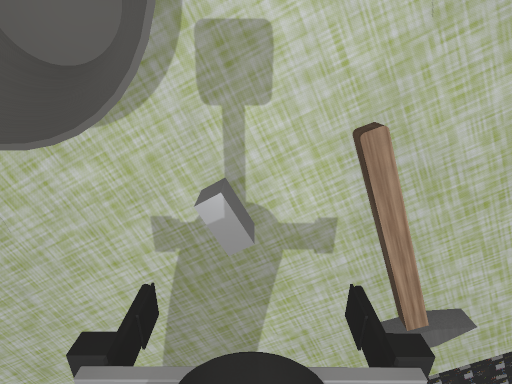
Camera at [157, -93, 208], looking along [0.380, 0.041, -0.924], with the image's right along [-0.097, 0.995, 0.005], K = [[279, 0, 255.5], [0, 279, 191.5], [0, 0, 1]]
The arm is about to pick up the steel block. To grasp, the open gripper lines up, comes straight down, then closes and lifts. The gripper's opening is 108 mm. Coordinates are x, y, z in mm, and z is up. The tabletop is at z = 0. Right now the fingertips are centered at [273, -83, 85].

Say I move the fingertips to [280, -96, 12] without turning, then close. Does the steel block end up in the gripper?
Yes.

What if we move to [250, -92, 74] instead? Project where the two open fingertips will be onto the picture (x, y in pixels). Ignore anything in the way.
[146, 251] and [334, 252]

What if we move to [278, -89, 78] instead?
[151, 294] and [332, 295]

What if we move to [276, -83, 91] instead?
[153, 310] and [349, 311]

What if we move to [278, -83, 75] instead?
[162, 291] and [340, 292]

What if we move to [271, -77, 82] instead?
[170, 291] and [357, 293]

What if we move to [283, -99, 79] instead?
[135, 302] and [315, 303]

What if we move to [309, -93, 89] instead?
[140, 347] and [319, 348]

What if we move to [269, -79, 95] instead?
[158, 307] and [362, 308]
